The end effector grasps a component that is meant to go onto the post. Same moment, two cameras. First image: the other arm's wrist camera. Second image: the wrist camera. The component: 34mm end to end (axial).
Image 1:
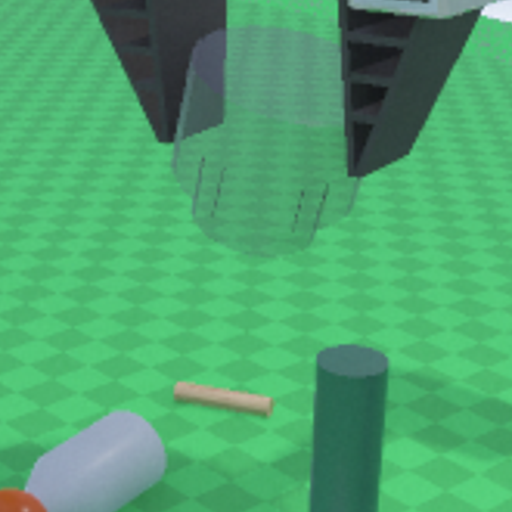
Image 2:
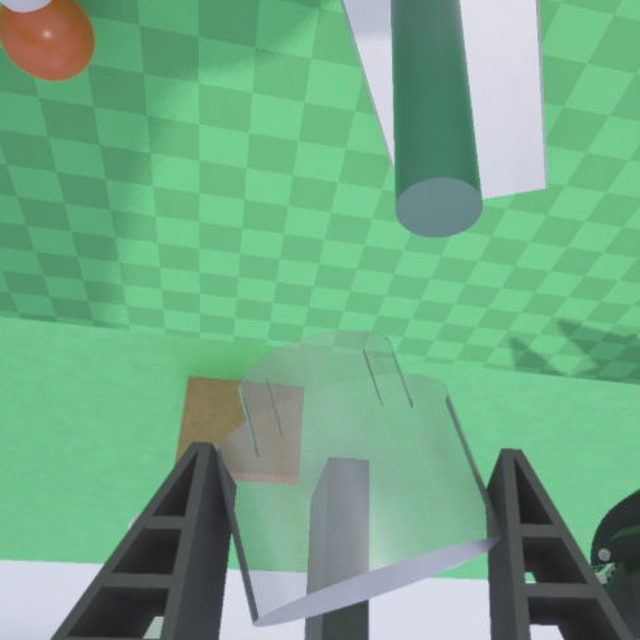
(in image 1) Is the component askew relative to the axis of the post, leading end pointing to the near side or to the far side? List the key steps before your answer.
If it were straight, the component would be seen about 70° from end-on
It's seen about 56° from end-on
Its tail end leans 70 - 56 = 14° to the near side, so its leading end points to the far side
Final answer: Far side
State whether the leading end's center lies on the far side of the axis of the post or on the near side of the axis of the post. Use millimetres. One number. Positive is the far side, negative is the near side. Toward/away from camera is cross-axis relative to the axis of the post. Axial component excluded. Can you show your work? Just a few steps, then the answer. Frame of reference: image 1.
Image 1: leading end at x=253, y=219, post at x=352, y=360
Image 2: leading end at x=317, y=369, post at x=439, y=209
Let g be the gap along the axis, d the offset away from image 1's camera, and s the offset to the right in image 1
s ≈ -20.5 mm
In image 1 it looks 26.4 mm out along the axis: 0.9 g + 0.43 d + 0.02 s = 26.4
In image 2 it looks 23.0 mm out along the axis: 0.74 g - 0.61 d - 0.29 s = 23.0
Solving: g = 27.3 mm, d = 5.2 mm
Final answer: 5.2
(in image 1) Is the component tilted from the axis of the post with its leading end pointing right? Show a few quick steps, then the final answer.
Leading end at x=253, y=219
30 mm back along its center line: x=286, y=89
If it were straight, that would be at x=255, y=70
The difference has a component of 32.0 px right
At about 5.46 px/mm, that's 32.0 / 5.46 = 5.9 mm
Its tail end leans asin(5.9 / 30) = 11° that way, so its leading end points left
Final answer: No
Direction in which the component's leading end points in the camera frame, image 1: [-0.16, 0.62, 0.77]
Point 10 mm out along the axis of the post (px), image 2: x=442, y=255
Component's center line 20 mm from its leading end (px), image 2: x=353, y=489
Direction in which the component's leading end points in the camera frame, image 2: [-0.31, -0.86, 0.40]
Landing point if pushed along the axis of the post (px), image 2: x=323, y=235
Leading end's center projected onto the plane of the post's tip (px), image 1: x=251, y=345
